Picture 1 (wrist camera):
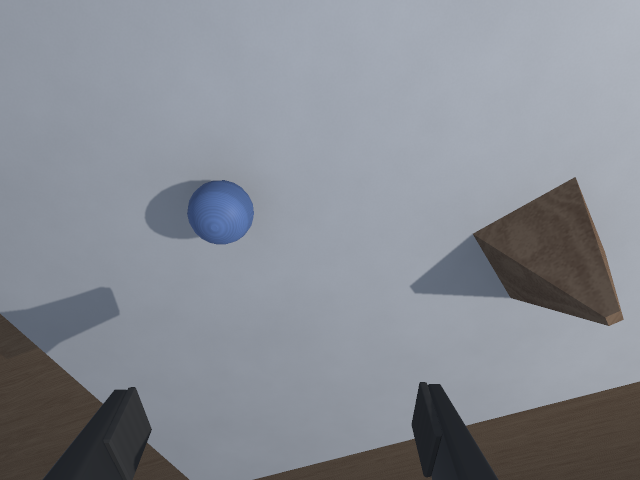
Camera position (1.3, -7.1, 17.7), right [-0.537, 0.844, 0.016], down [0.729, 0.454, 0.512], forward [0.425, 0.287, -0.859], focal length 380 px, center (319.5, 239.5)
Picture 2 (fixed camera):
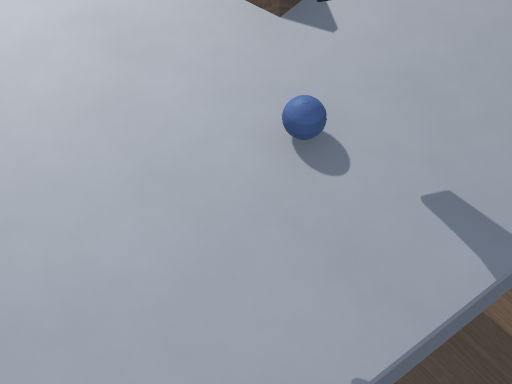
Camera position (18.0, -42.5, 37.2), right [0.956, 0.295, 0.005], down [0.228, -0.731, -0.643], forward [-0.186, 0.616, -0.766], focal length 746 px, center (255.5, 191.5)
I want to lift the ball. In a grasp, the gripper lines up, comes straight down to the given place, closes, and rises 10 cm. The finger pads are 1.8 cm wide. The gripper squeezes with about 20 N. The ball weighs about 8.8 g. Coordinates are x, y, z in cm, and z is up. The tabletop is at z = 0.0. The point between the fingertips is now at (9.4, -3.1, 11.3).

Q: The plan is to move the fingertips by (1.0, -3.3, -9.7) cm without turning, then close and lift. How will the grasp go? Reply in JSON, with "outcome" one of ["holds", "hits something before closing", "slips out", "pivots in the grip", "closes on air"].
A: {"outcome": "holds"}

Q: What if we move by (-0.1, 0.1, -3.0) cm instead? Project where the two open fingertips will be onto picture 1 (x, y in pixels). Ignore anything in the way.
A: (183, 326) and (399, 323)

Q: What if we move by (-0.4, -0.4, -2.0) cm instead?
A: (160, 336) and (397, 332)
